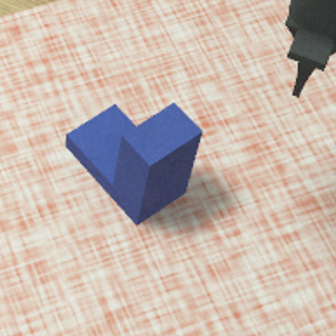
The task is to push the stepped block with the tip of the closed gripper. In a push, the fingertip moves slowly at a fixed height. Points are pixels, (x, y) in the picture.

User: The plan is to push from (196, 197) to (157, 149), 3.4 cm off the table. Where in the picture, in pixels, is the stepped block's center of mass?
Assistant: (143, 161)

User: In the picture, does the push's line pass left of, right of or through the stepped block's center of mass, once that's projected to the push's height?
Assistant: Right of it

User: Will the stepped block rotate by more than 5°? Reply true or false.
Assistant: true
